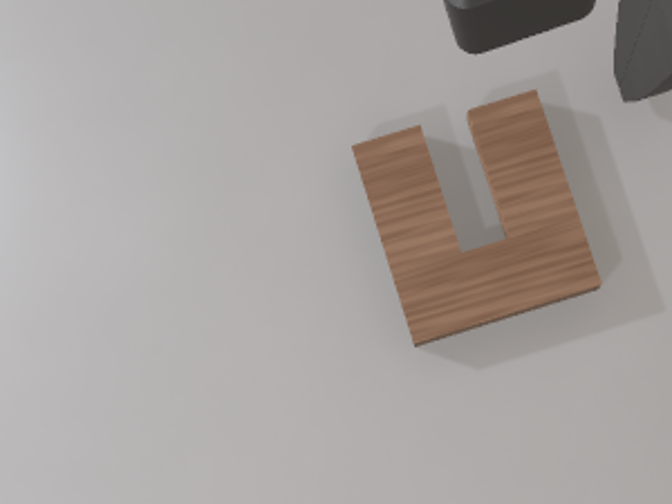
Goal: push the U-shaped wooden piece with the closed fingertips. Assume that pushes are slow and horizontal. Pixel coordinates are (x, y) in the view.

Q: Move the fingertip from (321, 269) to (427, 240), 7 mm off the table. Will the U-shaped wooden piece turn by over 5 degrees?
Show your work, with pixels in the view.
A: In the view, it goes mostly right.
The center of mass is at (477, 225).
The push's line passes through the center of mass.
Pushing right, through the center of mass, slides it with almost no turn.
Answer: No.
